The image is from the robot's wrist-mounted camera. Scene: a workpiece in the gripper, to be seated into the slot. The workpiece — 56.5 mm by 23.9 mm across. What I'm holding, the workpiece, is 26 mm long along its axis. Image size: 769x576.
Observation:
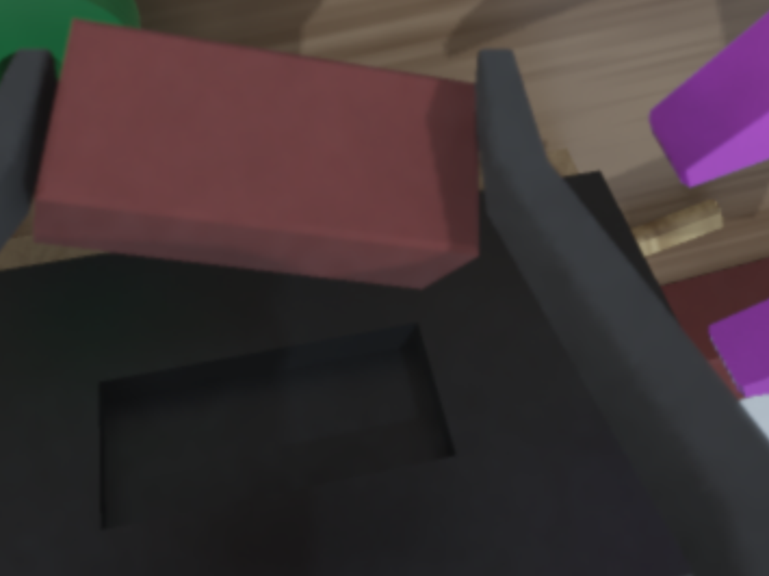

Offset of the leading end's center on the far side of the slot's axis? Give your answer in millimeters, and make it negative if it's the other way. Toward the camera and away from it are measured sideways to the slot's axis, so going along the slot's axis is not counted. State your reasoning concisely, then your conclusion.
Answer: Leading end at [242, 186], slot at [272, 417]
Gap along the axis ≈ 51.6 mm
Pushed straight in, it lands at [260, 382]
Its miss has a component of 36.8 px further from the camera
Scale that way ≈ 5.33 px/mm
Offset = 36.8 / 5.33 = 6.9 mm
Answer: 6.9

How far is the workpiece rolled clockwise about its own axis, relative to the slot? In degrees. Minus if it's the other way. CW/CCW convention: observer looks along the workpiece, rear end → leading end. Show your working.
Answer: Across its leading end, its midline runs from [56, 161] to [416, 209]
Matched to the slot, that would run from [53, 200] to [414, 173]
So it's rolled about 12° clockwise
Answer: 12

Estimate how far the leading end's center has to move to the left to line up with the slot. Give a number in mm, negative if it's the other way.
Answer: -1.4

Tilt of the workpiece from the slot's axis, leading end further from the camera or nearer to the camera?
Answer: Further

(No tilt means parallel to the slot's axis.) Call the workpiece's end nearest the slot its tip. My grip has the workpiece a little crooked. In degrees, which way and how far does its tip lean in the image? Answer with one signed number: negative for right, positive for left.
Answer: 11°

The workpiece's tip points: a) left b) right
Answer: a
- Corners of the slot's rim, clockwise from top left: [98, 381], [417, 322], [456, 455], [100, 530]
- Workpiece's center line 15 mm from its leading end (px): [261, 157]
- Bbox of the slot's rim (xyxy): [98, 322, 456, 530]
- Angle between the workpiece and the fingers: 65°
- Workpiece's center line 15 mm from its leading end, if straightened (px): [236, 114]
